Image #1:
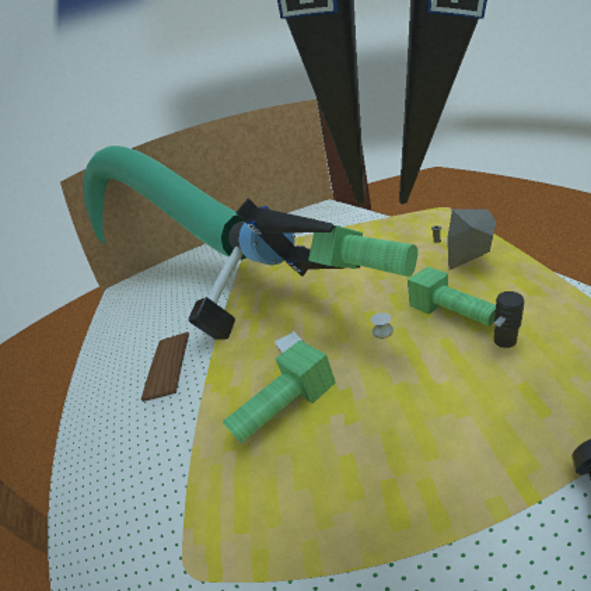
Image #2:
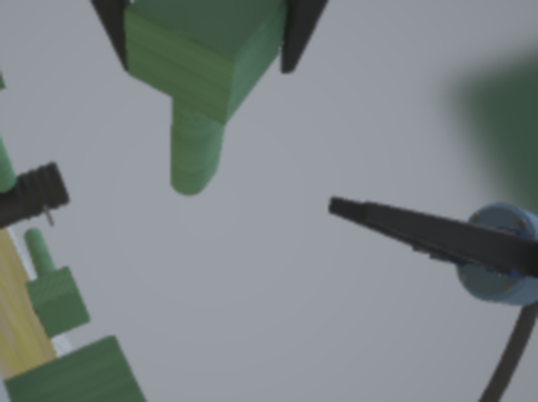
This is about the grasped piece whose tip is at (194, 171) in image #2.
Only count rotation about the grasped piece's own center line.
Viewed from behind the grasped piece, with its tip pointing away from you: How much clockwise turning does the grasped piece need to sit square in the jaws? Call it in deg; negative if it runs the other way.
-31

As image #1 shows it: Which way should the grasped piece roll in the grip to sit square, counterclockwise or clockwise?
clockwise

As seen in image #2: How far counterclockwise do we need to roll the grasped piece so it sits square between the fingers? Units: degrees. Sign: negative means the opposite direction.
+31

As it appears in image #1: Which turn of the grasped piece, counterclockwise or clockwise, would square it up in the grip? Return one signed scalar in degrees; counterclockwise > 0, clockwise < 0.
-31
